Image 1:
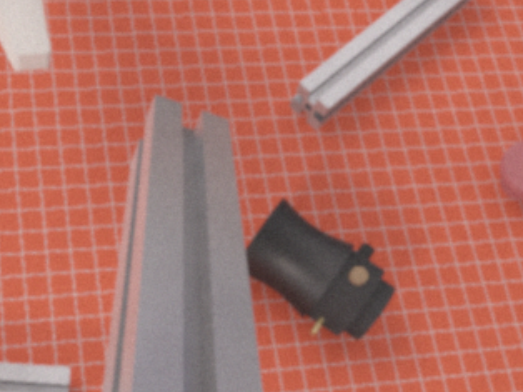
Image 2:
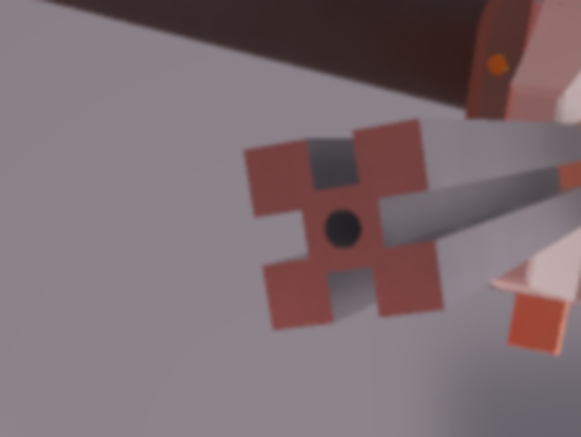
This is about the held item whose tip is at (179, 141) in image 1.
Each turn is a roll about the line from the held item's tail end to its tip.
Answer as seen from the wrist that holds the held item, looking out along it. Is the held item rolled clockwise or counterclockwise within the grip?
clockwise

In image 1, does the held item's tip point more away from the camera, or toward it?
away

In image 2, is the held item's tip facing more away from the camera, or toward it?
toward
